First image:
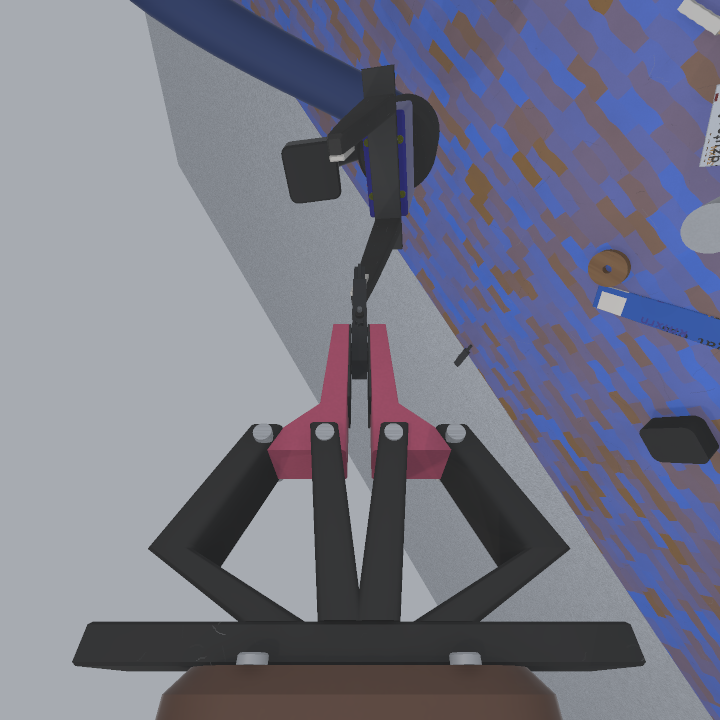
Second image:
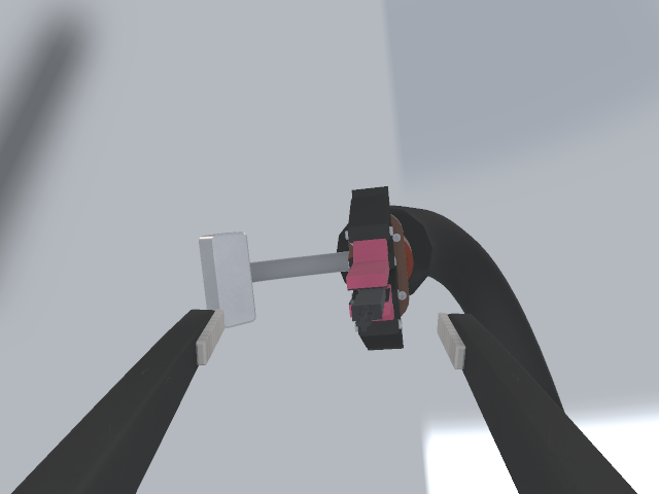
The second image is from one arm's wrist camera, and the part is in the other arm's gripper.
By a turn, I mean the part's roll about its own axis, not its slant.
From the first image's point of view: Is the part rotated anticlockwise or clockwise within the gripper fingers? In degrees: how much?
0°
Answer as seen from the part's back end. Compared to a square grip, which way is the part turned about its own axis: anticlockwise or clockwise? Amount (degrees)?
0°
